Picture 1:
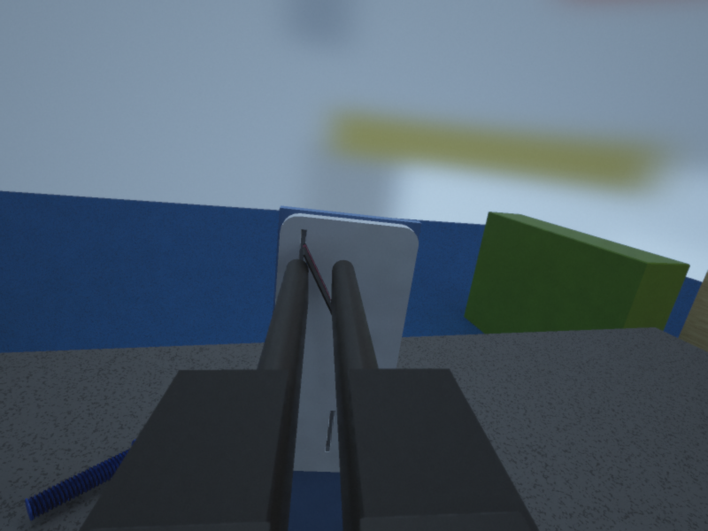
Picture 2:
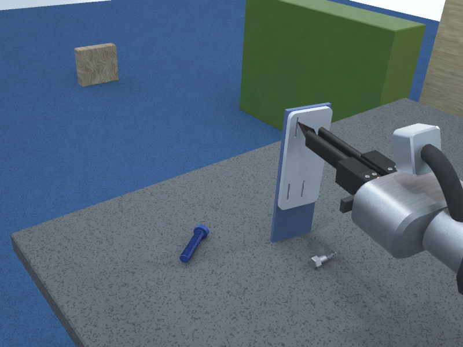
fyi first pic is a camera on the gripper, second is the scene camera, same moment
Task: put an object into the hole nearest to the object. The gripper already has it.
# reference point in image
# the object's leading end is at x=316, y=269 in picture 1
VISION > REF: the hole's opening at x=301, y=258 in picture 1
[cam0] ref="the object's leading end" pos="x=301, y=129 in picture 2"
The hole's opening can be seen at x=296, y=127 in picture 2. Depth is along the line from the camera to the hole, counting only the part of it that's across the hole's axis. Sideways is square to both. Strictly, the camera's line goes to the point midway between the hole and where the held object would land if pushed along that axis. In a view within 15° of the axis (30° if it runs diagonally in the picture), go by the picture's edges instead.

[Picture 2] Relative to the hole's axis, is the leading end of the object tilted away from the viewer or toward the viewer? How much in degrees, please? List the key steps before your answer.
Leading end at x=301, y=129
10 mm back along its center line: x=307, y=132
If it were straight, that would be at x=306, y=133
The difference has a component of 0.4 px toward the viewer
At about 0.66 px/mm, that's 0.4 / 0.66 = 0.6 mm
Its tail end leans asin(0.6 / 10) = 3° that way, so its leading end points away from the viewer
=> Away, 3°
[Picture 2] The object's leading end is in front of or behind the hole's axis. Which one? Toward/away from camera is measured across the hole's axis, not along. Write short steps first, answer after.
Picture 2: leading end at x=301, y=129, hole at x=296, y=127
Picture 1: leading end at x=316, y=269, hole at x=301, y=258
Let g be the gap along the axis, d the offset away from picture 2's camera, and s the offset downward in picture 2
s ≈ -1.2 mm
In picture 2 it looks 6.0 mm out along the axis: 0.68 g + 0.73 d = 6.0
In picture 1 it looks 6.5 mm across the axis (right is positive): 0.85 d - 0.53 s = 6.5
Solving: g = 1.4 mm, d = 6.9 mm
=> Behind
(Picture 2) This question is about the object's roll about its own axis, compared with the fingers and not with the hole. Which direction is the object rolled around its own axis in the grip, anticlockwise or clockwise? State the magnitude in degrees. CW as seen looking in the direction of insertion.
Anticlockwise, 26°
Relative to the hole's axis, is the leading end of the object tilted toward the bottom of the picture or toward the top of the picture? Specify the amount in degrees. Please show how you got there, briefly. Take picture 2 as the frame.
Leading end at x=301, y=129
10 mm back along its center line: x=307, y=132
If it were straight, that would be at x=306, y=133
The difference has a component of 1.1 px toward the top of the picture
At about 0.93 px/mm, that's 1.1 / 0.93 = 1.2 mm
Its tail end leans asin(1.2 / 10) = 7° that way, so its leading end points toward the bottom of the picture
=> Down, 7°
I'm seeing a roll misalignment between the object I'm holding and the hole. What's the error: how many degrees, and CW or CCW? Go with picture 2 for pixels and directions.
30° CCW
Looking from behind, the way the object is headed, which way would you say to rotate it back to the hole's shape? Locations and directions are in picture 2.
Clockwise.
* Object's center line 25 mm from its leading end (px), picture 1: x=318, y=283
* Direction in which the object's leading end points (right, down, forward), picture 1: [-0.12, -0.19, 0.97]
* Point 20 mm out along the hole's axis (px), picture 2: x=307, y=135
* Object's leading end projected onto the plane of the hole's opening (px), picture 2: x=301, y=129
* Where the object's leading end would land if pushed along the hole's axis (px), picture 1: x=316, y=268
